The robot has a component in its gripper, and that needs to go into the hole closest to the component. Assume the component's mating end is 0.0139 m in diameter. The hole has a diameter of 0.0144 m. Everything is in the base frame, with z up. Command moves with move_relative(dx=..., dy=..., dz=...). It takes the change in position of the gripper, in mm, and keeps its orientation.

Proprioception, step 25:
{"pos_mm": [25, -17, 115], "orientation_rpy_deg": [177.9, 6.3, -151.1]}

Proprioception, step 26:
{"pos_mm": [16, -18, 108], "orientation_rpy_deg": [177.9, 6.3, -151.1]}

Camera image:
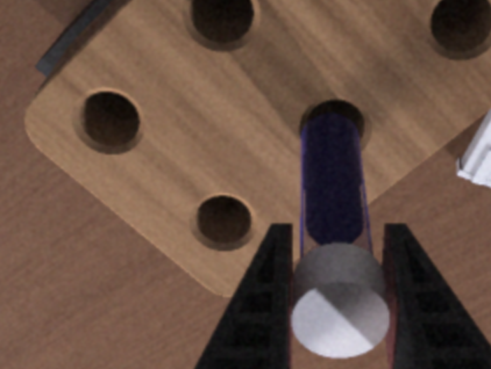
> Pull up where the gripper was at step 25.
[25, -17, 115]
